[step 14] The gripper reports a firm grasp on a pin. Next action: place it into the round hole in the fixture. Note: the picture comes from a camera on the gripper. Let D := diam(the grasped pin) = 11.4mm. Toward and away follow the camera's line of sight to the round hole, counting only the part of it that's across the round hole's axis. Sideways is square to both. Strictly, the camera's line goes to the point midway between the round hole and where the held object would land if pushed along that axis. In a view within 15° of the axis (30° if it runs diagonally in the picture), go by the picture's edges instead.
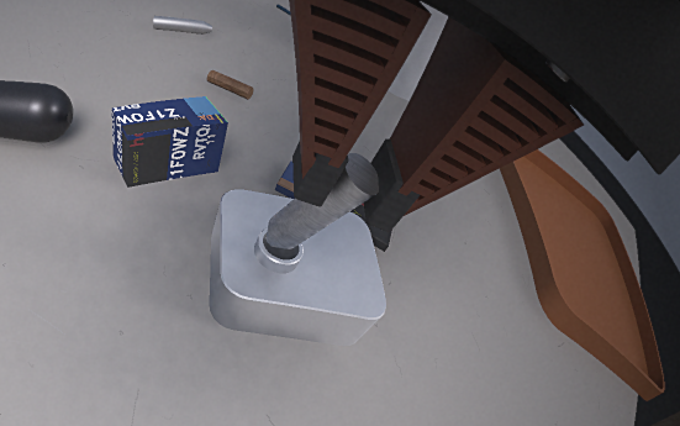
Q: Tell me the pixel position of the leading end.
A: [272, 239]
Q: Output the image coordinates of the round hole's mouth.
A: [281, 244]
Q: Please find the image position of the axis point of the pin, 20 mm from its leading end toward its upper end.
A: [308, 214]
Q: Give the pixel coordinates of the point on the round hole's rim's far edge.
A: [286, 232]
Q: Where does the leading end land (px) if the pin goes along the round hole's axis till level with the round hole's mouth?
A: [269, 247]
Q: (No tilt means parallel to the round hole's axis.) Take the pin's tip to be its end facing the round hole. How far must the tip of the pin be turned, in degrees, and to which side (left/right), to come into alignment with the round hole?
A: 18 degrees, right
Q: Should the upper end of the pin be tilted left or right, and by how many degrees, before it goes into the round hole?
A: Left, 18 degrees
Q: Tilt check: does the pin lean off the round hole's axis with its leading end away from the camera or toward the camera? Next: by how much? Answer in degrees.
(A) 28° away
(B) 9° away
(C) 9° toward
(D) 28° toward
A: B
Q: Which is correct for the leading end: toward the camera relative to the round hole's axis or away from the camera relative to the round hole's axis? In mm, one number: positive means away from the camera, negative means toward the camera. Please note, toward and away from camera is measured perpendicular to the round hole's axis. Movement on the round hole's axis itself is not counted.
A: -3.7
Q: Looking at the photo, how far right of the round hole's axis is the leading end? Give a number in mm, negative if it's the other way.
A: -3.1
